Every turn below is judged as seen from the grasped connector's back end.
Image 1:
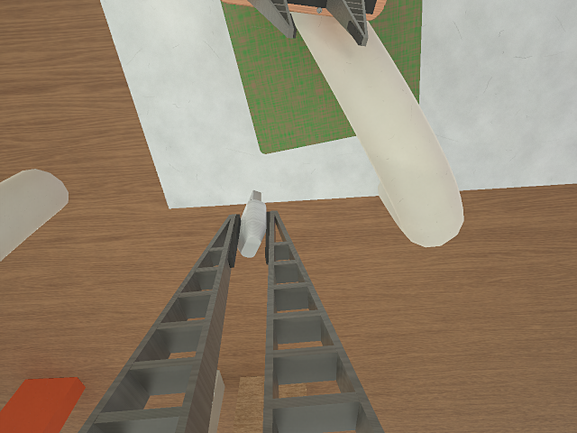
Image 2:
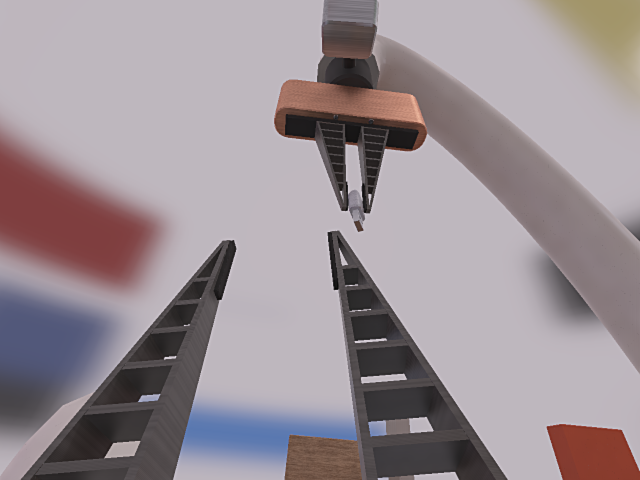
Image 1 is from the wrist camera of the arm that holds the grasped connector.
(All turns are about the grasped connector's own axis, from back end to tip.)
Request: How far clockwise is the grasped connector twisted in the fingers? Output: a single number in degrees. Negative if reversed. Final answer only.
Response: +28.0
